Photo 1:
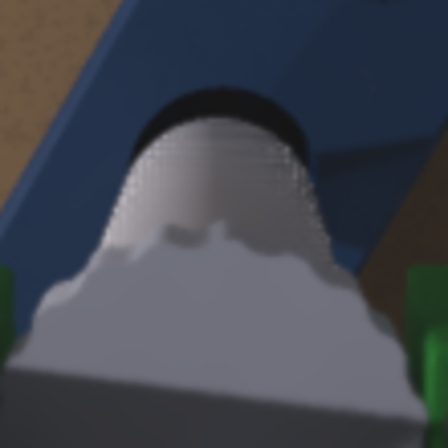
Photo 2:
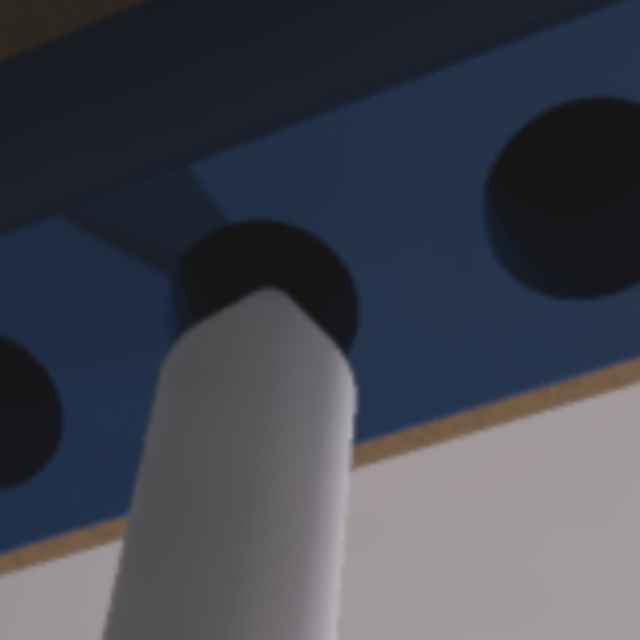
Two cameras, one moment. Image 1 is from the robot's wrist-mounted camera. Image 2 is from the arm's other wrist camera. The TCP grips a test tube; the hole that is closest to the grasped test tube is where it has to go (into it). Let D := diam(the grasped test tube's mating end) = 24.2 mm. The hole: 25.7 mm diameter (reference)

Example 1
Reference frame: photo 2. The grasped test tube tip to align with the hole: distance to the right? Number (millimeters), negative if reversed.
-1.0
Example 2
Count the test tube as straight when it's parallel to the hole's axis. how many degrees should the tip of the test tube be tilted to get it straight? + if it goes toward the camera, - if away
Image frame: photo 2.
-2°
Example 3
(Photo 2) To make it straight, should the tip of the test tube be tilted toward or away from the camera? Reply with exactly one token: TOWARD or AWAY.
AWAY
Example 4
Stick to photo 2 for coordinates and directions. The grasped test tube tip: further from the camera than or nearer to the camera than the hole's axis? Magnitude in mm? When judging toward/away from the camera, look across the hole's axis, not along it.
nearer, 0.9 mm
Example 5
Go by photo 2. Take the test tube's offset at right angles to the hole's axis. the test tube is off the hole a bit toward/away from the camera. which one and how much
toward, 0.9 mm
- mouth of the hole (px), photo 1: (222, 181)
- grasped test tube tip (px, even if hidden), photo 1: (219, 190)
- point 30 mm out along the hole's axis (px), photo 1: (227, 224)
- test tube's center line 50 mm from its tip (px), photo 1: (216, 257)
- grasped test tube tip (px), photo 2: (268, 310)
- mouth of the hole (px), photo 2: (260, 314)
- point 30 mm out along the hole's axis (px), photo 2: (241, 430)
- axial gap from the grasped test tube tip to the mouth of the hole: 0.2 mm
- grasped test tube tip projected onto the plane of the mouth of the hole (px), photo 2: (269, 309)
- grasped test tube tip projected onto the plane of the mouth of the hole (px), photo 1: (219, 190)
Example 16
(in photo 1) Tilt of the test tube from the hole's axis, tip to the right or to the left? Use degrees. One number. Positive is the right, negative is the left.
+1
